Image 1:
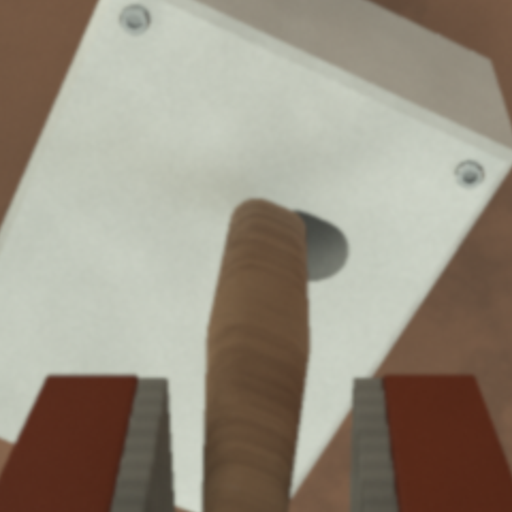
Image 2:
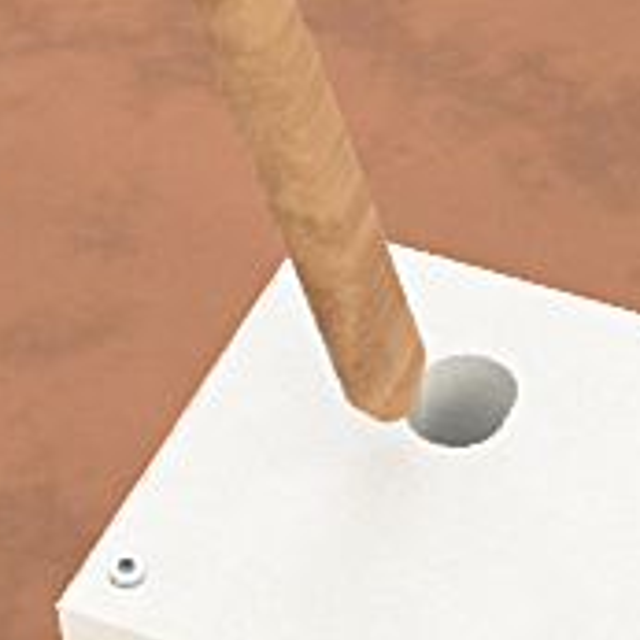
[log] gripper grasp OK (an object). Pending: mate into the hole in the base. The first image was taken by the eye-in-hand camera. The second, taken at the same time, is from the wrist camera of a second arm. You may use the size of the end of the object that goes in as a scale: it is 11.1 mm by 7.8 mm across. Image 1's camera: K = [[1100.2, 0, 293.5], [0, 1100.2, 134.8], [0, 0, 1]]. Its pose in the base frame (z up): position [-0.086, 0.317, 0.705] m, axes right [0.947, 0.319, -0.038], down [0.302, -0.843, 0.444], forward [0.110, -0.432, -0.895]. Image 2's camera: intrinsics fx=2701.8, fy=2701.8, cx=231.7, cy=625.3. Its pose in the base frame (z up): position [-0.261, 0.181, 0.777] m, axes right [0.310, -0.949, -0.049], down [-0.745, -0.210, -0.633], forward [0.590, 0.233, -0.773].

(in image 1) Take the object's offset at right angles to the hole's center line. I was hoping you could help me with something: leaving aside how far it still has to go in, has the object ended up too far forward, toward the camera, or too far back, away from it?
forward
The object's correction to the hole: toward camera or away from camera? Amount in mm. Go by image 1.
Away from camera, 7 mm.
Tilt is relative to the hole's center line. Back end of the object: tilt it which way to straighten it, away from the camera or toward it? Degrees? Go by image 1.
Away from the camera, 15.1°
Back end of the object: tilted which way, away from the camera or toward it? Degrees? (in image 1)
Toward the camera, 15.1°
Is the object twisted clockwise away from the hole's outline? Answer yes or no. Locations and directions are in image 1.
No
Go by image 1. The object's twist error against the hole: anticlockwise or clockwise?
The twist error is anticlockwise.
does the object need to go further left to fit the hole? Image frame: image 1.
no
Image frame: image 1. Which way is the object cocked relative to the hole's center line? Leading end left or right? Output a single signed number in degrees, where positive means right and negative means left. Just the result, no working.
-1.0
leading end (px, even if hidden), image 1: (268, 221)
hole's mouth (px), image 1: (302, 246)
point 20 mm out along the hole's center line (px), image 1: (297, 325)
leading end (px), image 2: (395, 400)
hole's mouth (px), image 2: (461, 400)
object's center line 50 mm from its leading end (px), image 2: (254, 30)
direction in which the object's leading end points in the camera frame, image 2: [0.31, 0.63, 0.71]
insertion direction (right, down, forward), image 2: [0.05, 0.63, 0.77]
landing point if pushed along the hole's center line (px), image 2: (395, 434)
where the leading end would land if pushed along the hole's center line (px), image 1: (270, 203)
